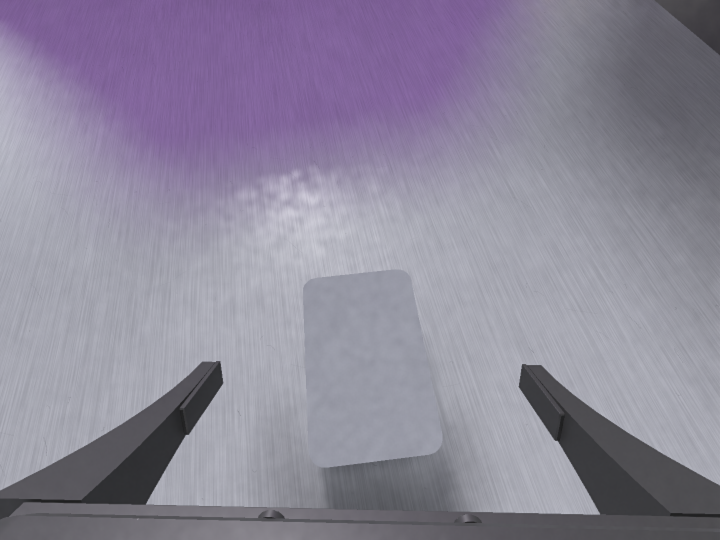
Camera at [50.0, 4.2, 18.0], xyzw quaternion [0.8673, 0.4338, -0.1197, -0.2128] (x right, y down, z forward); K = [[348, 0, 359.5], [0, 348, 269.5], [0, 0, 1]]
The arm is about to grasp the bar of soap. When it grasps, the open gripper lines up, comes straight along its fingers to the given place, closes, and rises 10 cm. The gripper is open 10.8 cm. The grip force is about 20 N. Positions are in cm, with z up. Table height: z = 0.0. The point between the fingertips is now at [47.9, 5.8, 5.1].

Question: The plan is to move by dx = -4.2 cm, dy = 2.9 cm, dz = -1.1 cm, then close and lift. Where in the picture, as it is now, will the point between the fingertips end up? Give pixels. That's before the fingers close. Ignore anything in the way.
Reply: [363, 265]

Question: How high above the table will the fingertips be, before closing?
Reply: 3.9 cm

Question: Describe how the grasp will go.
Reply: The fingers miss it, and close on air.

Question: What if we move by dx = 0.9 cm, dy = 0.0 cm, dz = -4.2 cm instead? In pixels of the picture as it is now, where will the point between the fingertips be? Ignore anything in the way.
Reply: [381, 409]

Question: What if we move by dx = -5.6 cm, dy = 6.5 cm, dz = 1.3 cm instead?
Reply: [409, 173]

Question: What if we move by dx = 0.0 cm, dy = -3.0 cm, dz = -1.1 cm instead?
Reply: [303, 430]

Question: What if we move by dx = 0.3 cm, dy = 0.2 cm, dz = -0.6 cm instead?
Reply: [378, 380]
